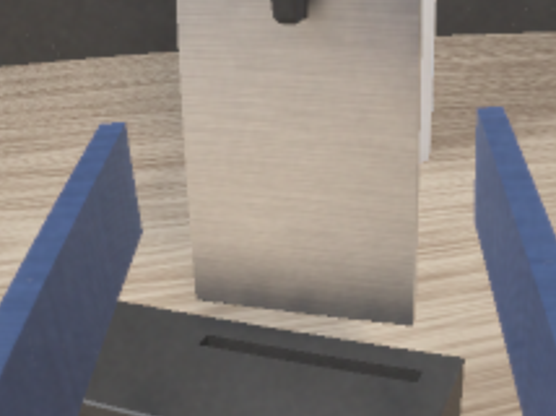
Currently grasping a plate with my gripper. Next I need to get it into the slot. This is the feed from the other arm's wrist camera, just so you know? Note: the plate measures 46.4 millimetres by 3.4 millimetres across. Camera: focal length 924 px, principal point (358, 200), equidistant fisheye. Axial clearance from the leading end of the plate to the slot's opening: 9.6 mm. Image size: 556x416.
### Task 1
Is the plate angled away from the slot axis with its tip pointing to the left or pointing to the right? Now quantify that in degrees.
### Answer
1 deg right

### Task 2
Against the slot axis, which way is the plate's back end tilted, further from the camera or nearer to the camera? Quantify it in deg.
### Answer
1 deg nearer

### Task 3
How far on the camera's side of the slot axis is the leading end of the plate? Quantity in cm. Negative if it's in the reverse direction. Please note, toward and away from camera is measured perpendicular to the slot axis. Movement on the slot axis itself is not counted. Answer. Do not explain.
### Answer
-0.33

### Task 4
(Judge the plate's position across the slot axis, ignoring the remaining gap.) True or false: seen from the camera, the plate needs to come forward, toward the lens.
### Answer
True
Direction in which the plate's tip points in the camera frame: [0.00, 0.93, 0.36]
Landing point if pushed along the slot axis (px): (303, 350)
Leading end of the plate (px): (303, 310)
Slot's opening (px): (307, 358)
